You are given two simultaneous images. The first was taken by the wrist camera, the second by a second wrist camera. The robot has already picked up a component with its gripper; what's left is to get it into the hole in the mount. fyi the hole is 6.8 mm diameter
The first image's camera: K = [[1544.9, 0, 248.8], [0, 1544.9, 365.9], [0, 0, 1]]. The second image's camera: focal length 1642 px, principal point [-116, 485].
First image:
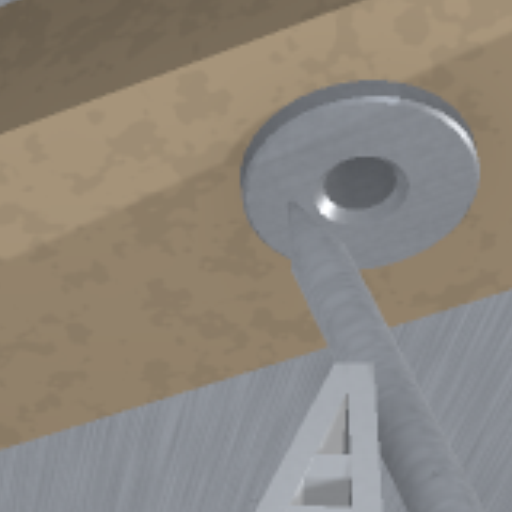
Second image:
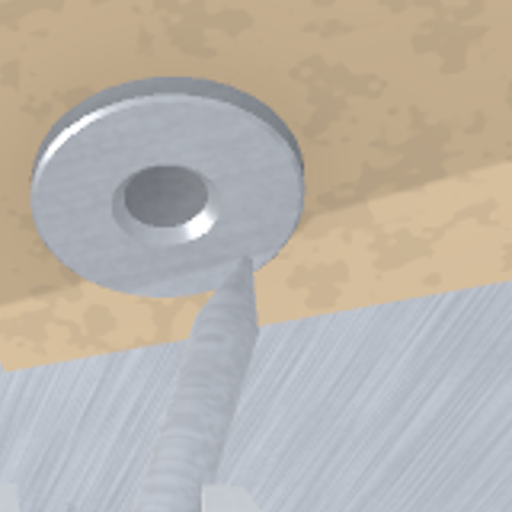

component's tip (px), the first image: [290, 203]
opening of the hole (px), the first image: [361, 191]
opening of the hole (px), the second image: [165, 205]
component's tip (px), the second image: [247, 259]
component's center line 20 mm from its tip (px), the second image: [188, 448]
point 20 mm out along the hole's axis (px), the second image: [164, 391]
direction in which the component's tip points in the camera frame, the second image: [0.34, -0.78, 0.54]
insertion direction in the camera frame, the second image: [0.11, -0.79, 0.60]
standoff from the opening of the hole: 3 mm
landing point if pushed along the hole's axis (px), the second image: [246, 231]
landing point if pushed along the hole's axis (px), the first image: [287, 178]
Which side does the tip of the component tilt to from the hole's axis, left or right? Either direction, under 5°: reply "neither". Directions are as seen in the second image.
right
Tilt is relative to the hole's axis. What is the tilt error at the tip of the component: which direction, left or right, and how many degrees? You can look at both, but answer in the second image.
Right, 13.6°
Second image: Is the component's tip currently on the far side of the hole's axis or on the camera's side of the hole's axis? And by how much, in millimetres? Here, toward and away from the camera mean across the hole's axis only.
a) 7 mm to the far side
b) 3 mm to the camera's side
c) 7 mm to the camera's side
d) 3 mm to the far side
d
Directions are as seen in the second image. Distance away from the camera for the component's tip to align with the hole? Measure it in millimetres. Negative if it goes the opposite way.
-3
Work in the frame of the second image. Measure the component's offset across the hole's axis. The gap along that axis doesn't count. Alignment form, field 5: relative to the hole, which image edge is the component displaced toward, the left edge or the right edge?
Right edge
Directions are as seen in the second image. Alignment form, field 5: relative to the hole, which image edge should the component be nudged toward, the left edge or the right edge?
Left edge
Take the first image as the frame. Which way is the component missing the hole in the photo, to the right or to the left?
It's missing it to the left.
